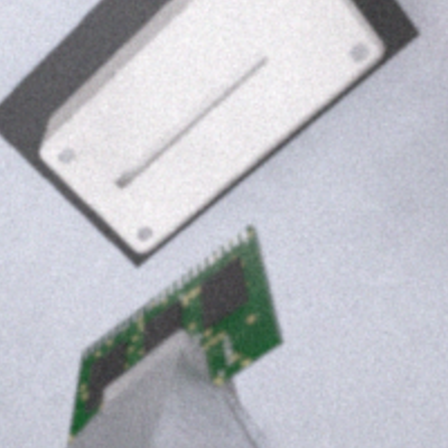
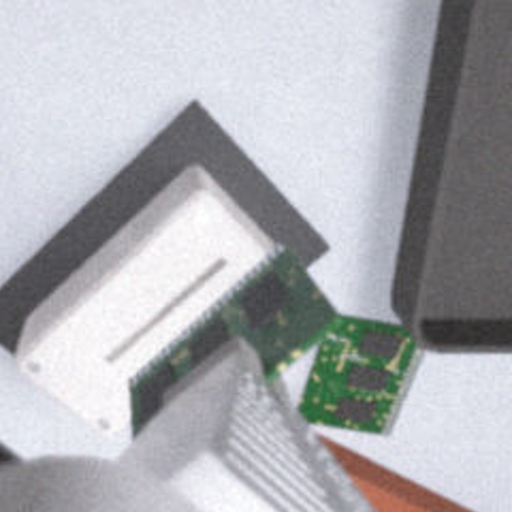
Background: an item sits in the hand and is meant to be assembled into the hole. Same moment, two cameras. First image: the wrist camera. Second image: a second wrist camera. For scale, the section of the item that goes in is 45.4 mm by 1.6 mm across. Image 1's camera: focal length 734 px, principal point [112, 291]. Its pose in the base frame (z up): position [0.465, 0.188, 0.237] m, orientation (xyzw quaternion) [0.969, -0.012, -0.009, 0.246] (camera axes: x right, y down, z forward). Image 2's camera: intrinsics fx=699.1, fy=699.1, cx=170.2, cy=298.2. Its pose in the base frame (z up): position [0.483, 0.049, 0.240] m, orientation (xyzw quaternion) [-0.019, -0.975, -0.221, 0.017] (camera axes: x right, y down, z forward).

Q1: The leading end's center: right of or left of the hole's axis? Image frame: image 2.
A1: right
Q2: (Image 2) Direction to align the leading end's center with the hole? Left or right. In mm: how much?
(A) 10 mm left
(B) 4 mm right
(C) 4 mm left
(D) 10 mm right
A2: A
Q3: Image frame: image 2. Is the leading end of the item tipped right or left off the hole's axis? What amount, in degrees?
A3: left, 3°
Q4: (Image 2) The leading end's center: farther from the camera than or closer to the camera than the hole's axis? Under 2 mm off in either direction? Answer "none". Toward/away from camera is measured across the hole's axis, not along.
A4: closer
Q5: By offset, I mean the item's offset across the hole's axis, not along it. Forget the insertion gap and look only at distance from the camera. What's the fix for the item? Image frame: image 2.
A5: Move it away from the camera.
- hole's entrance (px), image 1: [189, 123]
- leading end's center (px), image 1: [164, 293]
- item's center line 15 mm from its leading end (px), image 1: [164, 335]
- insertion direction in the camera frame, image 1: [0.01, -0.48, 0.88]
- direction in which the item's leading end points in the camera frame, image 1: [0.06, -0.52, 0.85]
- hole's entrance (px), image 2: [163, 312]
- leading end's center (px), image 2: [205, 314]
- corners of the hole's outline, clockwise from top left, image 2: [102, 359], [220, 256], [228, 263], [109, 365]
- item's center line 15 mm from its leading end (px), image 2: [215, 345]
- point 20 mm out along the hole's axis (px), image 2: [165, 347]
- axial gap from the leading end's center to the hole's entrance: 45 mm
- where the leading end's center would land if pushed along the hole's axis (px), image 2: [190, 239]
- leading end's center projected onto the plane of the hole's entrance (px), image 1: [155, 208]
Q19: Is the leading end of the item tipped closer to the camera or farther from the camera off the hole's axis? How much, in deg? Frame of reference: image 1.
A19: closer, 2°
